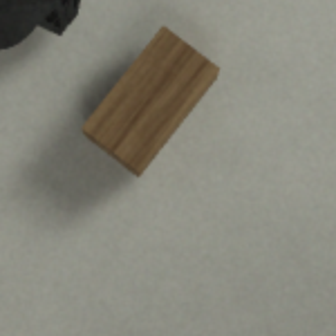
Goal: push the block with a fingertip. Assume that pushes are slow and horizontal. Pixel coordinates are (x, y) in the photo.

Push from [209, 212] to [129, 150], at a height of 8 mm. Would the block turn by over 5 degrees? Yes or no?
Yes
